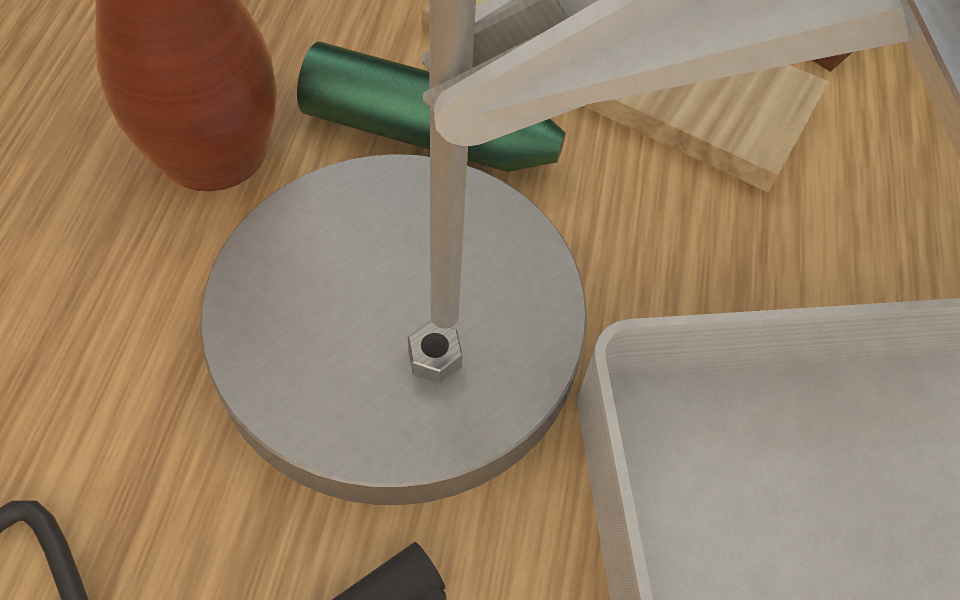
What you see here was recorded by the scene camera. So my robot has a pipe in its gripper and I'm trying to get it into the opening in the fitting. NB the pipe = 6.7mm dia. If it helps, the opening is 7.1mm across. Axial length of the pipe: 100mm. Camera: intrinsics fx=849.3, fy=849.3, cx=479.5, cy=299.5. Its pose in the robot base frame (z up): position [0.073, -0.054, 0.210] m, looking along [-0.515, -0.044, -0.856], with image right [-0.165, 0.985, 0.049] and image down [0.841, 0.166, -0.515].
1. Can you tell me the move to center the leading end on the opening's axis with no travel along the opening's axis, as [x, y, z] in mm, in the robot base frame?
[0.9, -2.1, 0.0]
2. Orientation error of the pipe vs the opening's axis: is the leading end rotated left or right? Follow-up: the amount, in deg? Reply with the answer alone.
0 degrees
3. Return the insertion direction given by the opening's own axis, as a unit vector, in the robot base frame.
[0.00, 0.00, -1.00]
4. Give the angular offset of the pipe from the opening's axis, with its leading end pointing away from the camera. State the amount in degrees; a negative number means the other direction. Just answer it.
0
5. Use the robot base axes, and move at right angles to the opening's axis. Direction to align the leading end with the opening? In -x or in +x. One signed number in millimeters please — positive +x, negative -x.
1
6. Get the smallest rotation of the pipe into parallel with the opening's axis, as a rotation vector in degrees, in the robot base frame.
[0, 0, 0]
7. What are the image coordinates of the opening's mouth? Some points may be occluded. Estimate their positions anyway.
[434, 345]
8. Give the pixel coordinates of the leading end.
[444, 316]
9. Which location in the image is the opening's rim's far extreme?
[435, 332]
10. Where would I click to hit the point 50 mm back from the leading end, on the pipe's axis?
[448, 182]
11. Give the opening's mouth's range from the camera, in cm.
21.3 cm
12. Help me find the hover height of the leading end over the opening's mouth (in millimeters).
14 mm
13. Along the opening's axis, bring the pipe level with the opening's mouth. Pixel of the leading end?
[443, 343]
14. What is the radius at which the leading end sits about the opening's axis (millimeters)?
2 mm
